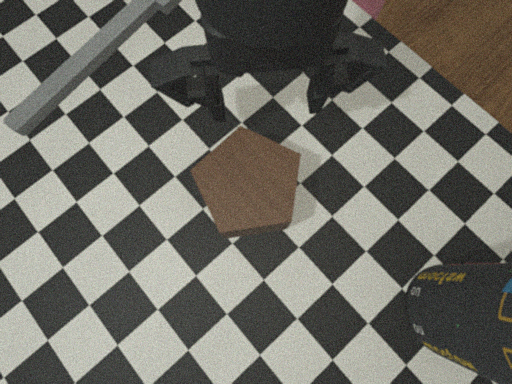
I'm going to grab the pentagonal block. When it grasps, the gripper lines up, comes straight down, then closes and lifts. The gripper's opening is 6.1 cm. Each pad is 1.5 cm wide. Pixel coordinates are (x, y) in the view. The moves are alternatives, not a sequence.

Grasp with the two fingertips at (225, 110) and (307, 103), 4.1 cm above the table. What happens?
The fingers miss it, and close on air.

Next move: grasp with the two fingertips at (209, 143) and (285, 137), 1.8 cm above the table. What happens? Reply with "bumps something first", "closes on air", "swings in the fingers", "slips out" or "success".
slips out

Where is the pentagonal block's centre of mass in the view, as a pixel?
(249, 187)
